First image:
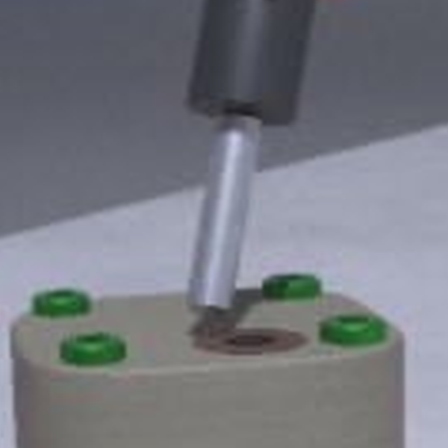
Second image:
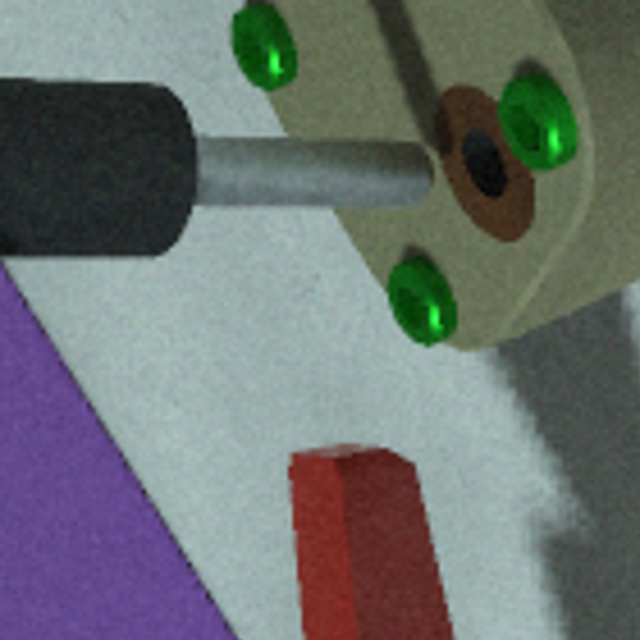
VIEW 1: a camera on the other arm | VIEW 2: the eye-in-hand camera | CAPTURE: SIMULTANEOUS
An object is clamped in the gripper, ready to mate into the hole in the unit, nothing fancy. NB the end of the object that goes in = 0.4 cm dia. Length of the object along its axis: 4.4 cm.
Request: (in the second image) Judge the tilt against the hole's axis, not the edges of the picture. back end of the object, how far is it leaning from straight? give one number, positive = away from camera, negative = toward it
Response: -9°
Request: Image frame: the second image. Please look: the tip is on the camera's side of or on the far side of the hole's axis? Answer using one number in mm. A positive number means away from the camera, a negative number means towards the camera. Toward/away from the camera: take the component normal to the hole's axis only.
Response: +3.7
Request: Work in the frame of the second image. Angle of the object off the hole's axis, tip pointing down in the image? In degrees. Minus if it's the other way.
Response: +19
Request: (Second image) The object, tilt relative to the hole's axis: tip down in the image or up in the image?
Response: down
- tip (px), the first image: [207, 313]
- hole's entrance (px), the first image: [250, 341]
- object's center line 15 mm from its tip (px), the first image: [235, 146]
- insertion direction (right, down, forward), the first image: [0.05, 0.98, 0.20]
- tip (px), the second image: [420, 174]
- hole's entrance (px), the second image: [484, 163]
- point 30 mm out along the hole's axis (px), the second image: [25, 350]
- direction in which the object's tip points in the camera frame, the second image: [0.71, 0.03, 0.70]
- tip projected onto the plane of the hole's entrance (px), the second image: [450, 162]
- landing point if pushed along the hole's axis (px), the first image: [208, 338]
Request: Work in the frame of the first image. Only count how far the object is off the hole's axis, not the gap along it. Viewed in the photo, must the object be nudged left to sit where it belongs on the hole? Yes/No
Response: No
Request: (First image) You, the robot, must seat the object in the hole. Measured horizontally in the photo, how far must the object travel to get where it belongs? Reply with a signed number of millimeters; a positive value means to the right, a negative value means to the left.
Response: +3.6 mm
